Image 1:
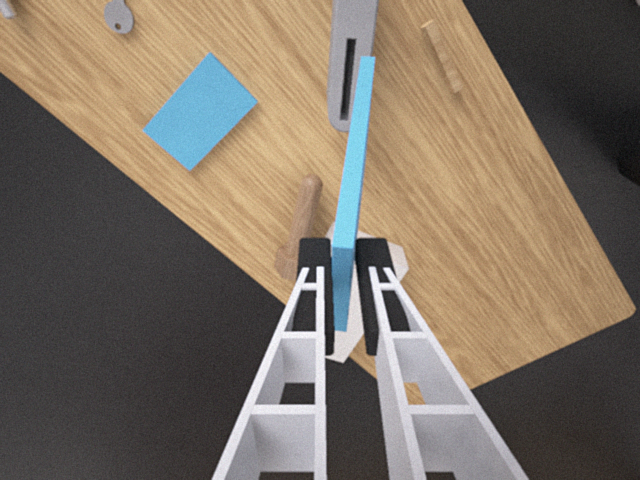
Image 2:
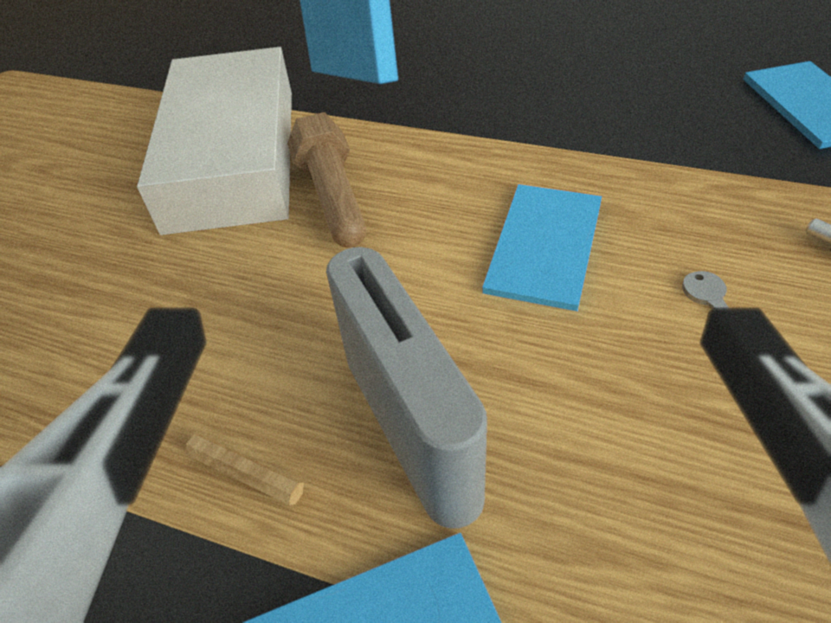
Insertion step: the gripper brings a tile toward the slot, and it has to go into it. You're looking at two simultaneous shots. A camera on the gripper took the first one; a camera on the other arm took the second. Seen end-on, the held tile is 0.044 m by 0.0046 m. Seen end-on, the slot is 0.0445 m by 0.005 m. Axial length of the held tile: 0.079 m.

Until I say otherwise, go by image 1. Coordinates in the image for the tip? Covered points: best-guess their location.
[363, 113]
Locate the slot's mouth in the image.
[347, 82]
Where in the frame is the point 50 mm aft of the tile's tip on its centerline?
[351, 212]
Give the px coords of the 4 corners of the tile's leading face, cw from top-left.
[361, 56], [375, 56], [365, 158], [355, 157]
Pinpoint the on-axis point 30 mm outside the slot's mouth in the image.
[351, 94]
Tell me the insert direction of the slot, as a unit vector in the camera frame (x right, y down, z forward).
[0.00, -0.55, 0.83]
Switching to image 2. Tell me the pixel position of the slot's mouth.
[378, 296]
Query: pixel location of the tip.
[350, 75]
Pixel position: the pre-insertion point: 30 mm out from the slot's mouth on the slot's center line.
[368, 232]
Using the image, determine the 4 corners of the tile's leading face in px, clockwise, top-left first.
[312, 71], [327, 69], [398, 80], [379, 83]
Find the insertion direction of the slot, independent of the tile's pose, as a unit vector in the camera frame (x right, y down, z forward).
[0.06, 0.66, 0.75]
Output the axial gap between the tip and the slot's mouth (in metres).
0.087 m
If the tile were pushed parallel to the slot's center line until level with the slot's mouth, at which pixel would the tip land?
[385, 308]
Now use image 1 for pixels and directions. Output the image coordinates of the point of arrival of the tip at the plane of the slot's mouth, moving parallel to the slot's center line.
[349, 69]
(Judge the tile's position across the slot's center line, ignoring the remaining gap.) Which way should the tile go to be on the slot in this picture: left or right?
left
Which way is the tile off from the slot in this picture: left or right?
right
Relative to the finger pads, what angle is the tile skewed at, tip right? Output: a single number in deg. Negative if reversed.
+8
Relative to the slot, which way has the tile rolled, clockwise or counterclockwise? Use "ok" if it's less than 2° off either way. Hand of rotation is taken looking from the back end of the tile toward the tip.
counterclockwise
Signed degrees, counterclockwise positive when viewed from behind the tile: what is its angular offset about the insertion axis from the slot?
+4
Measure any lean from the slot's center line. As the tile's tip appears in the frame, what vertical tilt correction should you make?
Tip tilted down
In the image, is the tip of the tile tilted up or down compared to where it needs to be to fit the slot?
up
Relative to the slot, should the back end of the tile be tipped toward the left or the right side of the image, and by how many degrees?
Toward the right side, 8 degrees
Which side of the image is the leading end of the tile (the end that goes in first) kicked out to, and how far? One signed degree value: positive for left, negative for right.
-8°
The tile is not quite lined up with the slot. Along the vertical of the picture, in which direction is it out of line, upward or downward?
Upward
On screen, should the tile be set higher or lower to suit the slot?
lower
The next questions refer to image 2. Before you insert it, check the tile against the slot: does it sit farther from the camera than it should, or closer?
Closer
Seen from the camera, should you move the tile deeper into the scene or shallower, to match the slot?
Deeper
